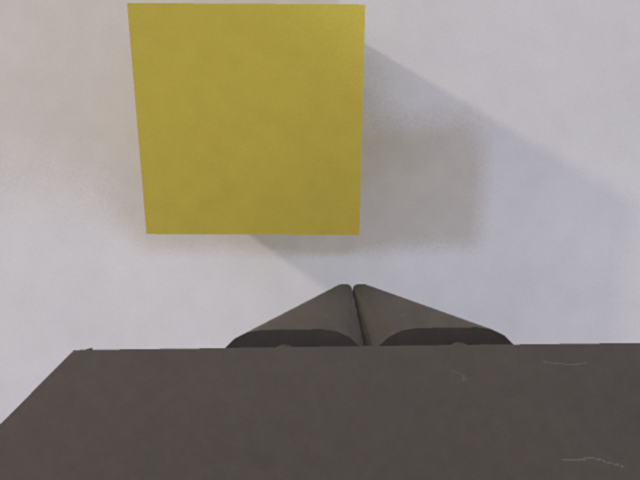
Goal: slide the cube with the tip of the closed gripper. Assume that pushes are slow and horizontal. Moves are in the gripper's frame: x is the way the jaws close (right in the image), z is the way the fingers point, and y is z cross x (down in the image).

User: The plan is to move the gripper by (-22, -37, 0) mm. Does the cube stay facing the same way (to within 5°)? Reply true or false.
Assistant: true

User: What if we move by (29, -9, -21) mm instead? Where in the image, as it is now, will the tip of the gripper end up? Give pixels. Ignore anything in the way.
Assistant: (466, 294)

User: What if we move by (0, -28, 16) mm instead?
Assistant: (349, 200)

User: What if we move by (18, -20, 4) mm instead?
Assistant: (409, 233)

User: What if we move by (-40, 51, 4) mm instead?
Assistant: (234, 434)
